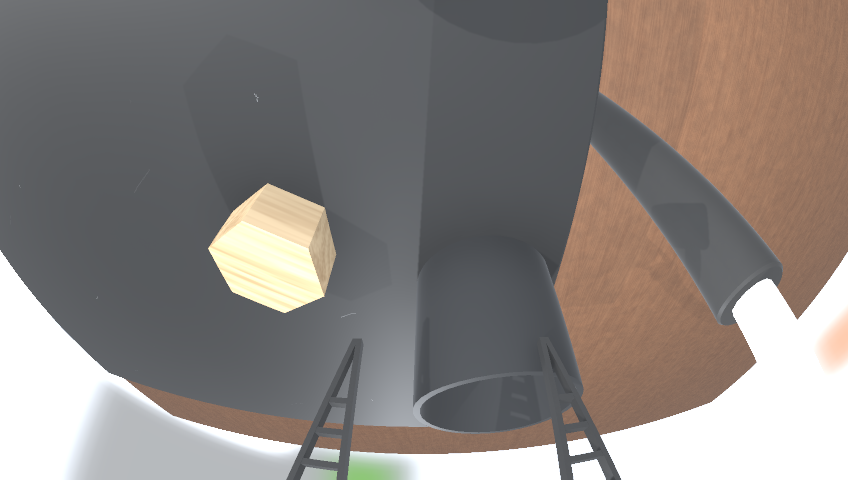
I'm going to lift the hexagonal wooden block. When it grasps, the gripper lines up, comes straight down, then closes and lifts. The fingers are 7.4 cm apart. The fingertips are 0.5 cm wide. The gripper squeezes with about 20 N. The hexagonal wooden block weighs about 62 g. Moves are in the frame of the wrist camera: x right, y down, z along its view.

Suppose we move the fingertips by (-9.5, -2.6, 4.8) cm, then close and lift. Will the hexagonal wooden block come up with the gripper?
Yes.

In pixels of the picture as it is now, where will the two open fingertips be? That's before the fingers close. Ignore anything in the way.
(227, 266) and (339, 269)

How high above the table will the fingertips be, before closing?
1.8 cm

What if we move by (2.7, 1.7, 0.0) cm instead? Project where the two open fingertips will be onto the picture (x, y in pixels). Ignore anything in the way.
(428, 379) and (589, 369)

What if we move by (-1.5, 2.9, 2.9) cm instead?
(347, 376) and (489, 378)
